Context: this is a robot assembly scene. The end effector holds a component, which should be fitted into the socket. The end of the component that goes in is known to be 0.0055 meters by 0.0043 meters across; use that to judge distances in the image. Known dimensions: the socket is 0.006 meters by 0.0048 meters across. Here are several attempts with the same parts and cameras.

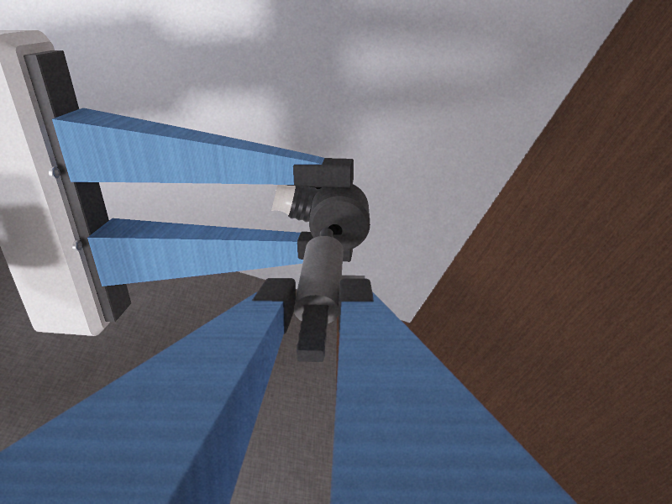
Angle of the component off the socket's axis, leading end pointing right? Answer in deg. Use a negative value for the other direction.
1
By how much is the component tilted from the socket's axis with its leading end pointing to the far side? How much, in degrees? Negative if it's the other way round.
-2
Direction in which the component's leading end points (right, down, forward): [0.05, -0.51, 0.86]
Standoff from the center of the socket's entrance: 1 mm

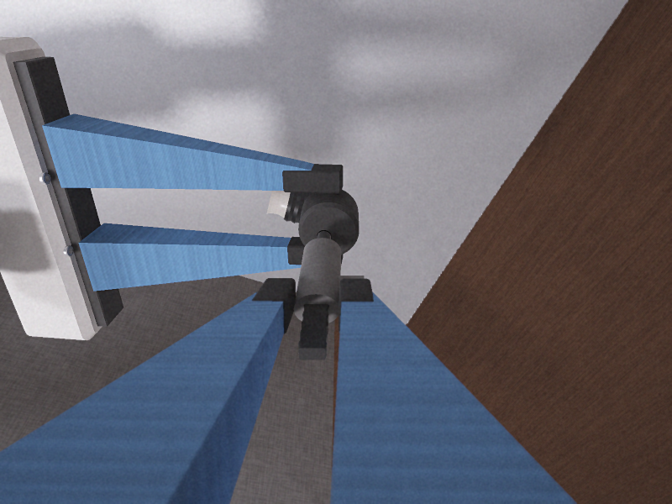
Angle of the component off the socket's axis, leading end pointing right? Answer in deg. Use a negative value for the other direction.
0
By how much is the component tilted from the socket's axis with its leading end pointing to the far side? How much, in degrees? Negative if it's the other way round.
0
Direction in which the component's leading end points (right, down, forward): [0.02, -0.48, 0.87]
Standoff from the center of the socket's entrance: 0 mm
